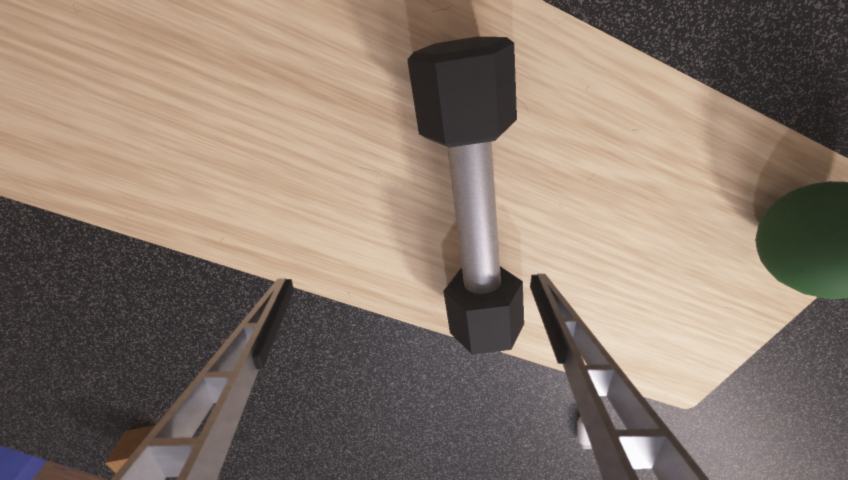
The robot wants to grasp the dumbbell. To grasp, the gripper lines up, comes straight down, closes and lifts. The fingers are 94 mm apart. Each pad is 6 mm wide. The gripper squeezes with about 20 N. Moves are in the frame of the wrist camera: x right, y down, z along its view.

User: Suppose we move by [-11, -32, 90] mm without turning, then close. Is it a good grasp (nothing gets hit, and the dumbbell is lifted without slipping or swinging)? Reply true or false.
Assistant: false

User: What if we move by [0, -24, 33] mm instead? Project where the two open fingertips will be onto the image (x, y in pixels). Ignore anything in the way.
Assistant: [314, 226] and [512, 223]

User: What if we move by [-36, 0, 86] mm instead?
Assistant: [277, 269] and [435, 266]

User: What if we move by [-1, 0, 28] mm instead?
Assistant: [310, 278] and [513, 274]

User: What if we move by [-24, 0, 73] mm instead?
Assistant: [289, 271] and [455, 268]
